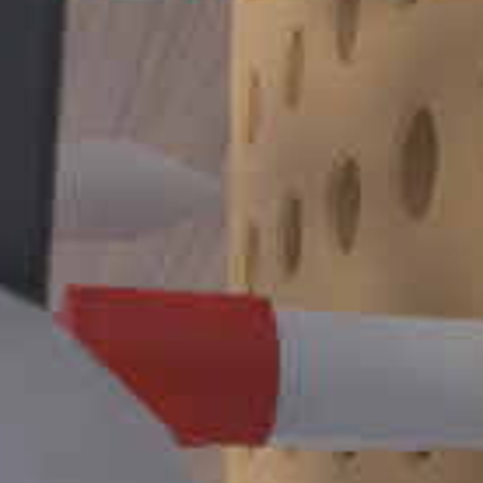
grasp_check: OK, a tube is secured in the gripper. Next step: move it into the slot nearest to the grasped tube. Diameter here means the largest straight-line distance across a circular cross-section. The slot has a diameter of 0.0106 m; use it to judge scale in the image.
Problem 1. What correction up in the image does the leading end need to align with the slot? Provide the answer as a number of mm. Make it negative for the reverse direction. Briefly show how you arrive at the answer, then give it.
Leading end at (220, 196), slot at (412, 165)
Gap along the axis ≈ 17.1 mm
Pushed straight in, it lands at (405, 206)
Its miss has a component of 41.8 px down in the image
Scale that way ≈ 10.85 px/mm
Offset = 41.8 / 10.85 = 3.9 mm
Answer: 3.9
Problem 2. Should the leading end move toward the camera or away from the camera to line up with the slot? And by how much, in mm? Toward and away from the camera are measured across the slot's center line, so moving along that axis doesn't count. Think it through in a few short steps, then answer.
Leading end at (220, 196), slot at (412, 165)
Gap along the axis ≈ 17.1 mm
Pushed straight in, it lands at (405, 206)
Its miss has a component of 3.7 px away from the camera
Scale that way ≈ 3.76 px/mm
Offset = 3.7 / 3.76 = 1.0 mm
Answer: toward, 1.0 mm
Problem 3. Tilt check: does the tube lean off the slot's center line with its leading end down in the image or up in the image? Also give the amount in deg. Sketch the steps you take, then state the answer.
Leading end at (220, 196)
10 mm back along its center line: (112, 191)
If it were straight, that would be at (112, 189)
The difference has a component of 1.5 px down in the image
At about 10.74 px/mm, that's 1.5 / 10.74 = 0.1 mm
Its tail end leans asin(0.1 / 10) = 1° that way, so its leading end points up in the image
Answer: up, 1 degree
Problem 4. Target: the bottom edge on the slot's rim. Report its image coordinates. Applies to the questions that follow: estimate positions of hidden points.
(408, 222)
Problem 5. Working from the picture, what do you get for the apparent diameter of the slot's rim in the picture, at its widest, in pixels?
115 px
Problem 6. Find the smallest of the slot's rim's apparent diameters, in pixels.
40 px
